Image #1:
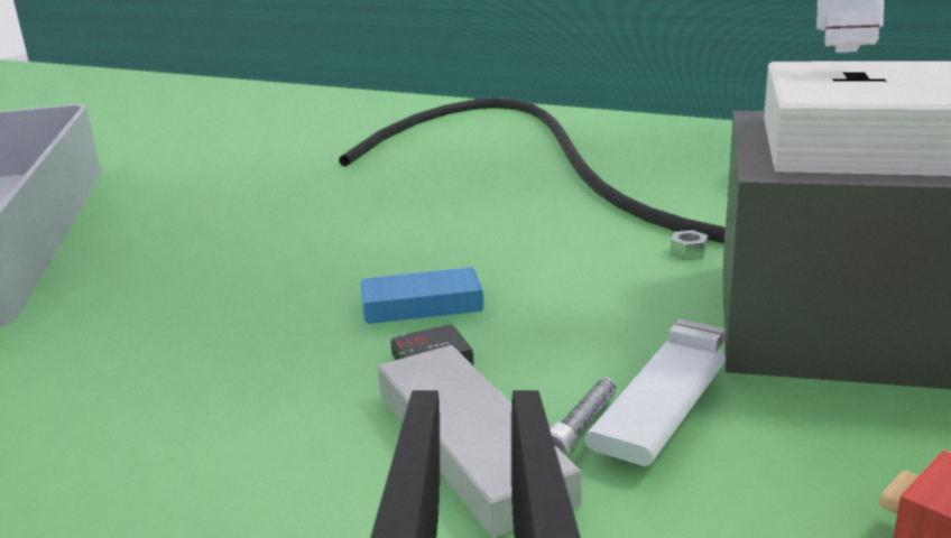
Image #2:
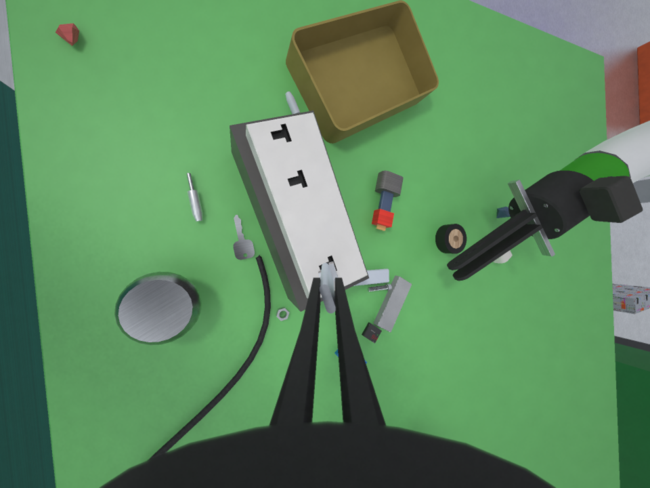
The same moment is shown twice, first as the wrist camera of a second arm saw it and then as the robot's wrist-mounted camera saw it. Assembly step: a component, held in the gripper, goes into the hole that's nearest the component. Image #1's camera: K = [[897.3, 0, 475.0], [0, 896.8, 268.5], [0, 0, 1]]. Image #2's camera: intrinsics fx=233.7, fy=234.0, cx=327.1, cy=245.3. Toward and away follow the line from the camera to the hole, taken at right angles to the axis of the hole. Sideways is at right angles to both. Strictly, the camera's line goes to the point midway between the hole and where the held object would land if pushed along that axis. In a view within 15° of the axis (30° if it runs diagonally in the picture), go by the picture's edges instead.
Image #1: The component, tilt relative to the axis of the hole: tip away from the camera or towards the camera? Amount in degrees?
22° towards
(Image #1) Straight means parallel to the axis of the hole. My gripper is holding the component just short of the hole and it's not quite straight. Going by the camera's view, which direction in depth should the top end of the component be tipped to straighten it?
Toward the camera
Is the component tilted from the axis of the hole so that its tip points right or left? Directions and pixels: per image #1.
Right
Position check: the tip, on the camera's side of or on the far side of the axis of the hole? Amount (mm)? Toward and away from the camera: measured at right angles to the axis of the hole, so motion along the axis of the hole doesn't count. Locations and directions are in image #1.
4 mm to the far side
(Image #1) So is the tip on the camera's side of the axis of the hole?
No
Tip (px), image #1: (848, 47)
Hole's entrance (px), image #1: (856, 76)
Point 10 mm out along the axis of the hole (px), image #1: (861, 42)
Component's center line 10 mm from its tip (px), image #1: (850, 13)
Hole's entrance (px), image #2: (327, 266)
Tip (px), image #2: (327, 271)
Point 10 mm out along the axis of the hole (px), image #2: (331, 267)
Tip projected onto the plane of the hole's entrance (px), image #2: (324, 270)
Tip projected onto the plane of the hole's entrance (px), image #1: (845, 73)
